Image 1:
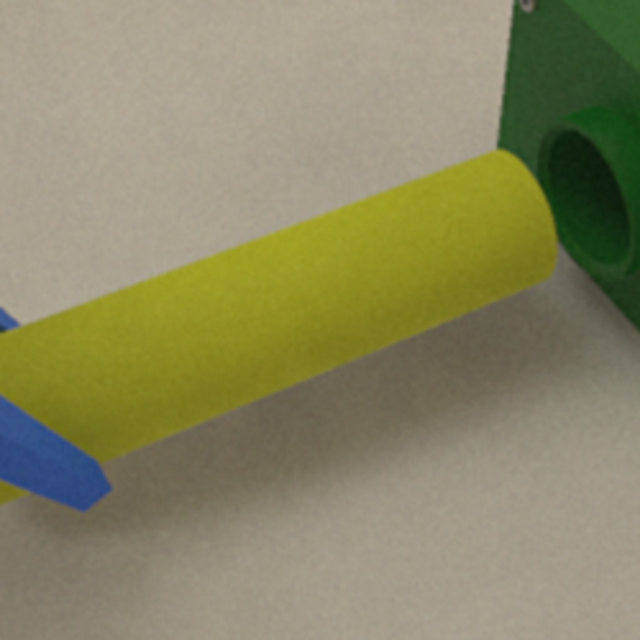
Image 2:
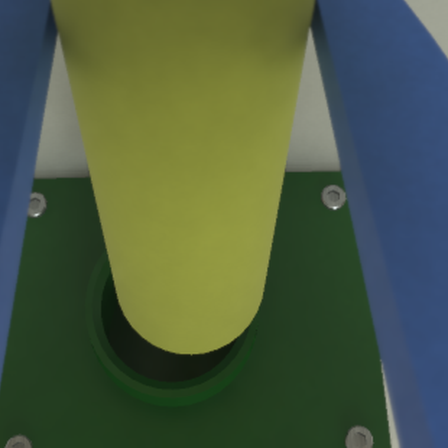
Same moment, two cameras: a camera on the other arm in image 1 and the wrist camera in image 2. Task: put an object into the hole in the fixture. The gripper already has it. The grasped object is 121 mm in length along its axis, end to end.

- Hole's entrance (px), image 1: (582, 200)
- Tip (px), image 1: (516, 216)
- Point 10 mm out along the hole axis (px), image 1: (535, 219)
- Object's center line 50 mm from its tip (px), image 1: (265, 315)
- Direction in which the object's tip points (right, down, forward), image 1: [0.88, -0.33, 0.35]
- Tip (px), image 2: (189, 274)
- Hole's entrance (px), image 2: (172, 302)
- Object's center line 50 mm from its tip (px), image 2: (187, 160)
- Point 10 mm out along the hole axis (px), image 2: (171, 286)
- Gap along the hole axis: 1.16 cm
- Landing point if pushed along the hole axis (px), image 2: (190, 294)
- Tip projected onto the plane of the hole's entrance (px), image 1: (570, 195)

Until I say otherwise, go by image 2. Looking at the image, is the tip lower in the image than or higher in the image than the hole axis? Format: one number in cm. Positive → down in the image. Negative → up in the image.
-0.15

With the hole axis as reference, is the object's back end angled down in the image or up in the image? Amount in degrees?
0°

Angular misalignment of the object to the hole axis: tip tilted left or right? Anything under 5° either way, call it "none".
none

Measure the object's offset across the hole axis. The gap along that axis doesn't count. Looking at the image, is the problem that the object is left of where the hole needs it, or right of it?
It's right of it.

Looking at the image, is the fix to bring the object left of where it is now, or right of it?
The fix is to bring it left.
